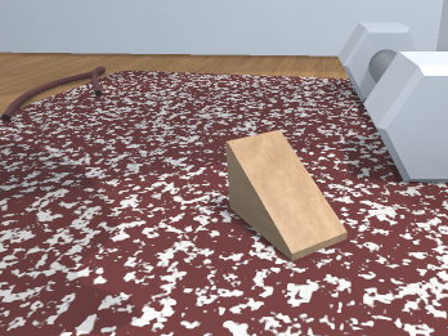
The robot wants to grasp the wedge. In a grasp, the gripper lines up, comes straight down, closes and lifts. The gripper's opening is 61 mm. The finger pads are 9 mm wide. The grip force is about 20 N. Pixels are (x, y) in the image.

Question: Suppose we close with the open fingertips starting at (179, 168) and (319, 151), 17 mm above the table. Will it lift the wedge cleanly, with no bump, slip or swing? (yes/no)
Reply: no
